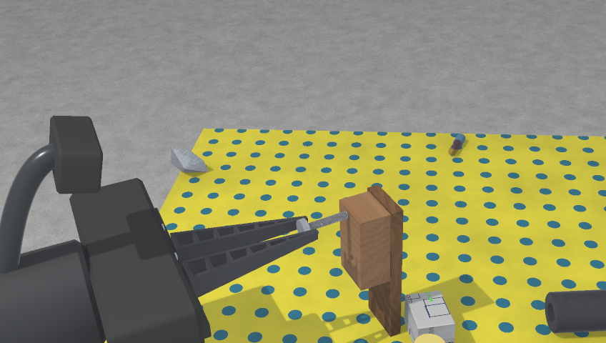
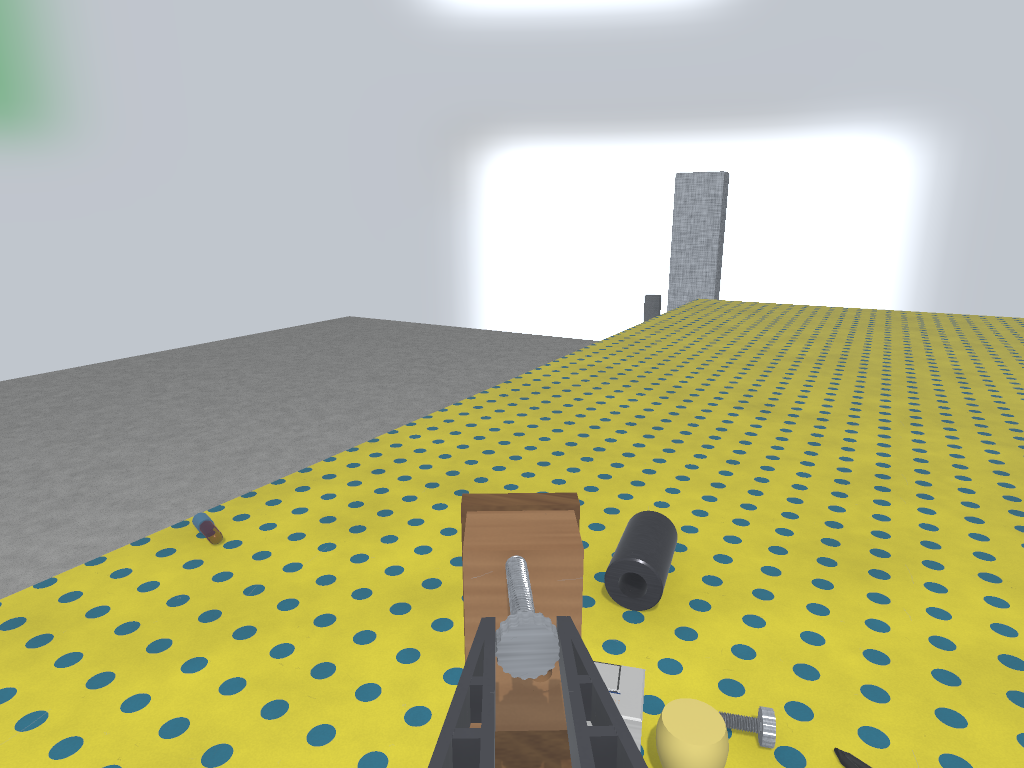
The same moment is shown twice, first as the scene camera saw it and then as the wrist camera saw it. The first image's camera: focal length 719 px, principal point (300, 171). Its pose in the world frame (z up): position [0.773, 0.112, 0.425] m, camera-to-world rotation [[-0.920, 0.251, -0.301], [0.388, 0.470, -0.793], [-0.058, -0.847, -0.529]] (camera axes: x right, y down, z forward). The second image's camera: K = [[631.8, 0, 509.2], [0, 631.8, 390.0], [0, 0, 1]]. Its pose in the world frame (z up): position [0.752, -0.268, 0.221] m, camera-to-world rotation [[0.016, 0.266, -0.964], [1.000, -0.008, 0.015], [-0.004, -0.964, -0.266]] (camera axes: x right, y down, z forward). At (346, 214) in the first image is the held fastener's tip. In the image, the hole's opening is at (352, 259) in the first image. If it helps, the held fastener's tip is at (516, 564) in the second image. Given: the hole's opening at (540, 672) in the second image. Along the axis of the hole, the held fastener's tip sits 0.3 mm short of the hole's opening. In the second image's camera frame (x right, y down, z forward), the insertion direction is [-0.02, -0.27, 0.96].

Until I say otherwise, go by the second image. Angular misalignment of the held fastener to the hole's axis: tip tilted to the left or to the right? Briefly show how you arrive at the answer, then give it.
Tip at (516, 564)
30 mm back along its center line: (525, 634)
If it were straight, that would be at (519, 634)
The difference has a component of 6.2 px to the right
At about 4.4 px/mm, that's 6.2 / 4.4 = 1.4 mm
Its tail end leans asin(1.4 / 30) = 3° that way, so its tip points to the left
So: Left
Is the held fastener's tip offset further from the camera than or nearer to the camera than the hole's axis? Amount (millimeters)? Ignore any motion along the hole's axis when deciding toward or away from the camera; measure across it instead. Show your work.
The second image: tip at (516, 564), hole at (540, 672)
The first image: tip at (346, 214), hole at (352, 259)
Let g be the gap along the axis, d the offset away from the second image's camera, and s the offset to the right in the second image
s ≈ -4.6 mm
In the second image it looks -27.2 mm out along the axis: 0.64 g + 0.77 d + 0.01 s = -27.2
In the first image it looks -5.8 mm out along the axis: 0.94 g + 0.21 d - 0.26 s = -5.8
Solving: g = 0.5 mm, d = -35.7 mm
So: 35.7 mm nearer
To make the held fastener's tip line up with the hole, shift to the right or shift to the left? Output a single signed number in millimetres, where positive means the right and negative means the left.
+4.6
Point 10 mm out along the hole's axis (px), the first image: (339, 263)
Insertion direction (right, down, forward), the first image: [0.92, -0.25, 0.30]
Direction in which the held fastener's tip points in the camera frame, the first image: [0.90, -0.27, 0.34]
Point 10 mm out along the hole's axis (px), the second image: (542, 697)
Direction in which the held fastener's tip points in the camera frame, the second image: [-0.06, -0.27, 0.96]
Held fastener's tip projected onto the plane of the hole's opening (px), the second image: (516, 564)
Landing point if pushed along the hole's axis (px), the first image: (346, 214)
